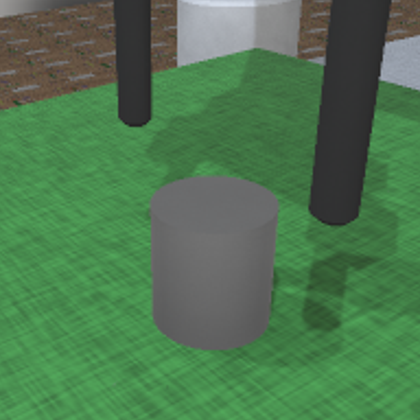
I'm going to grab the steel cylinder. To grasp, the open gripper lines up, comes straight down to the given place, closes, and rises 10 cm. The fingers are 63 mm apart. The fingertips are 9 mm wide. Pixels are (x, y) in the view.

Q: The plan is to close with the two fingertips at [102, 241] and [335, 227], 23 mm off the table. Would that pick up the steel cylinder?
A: Yes
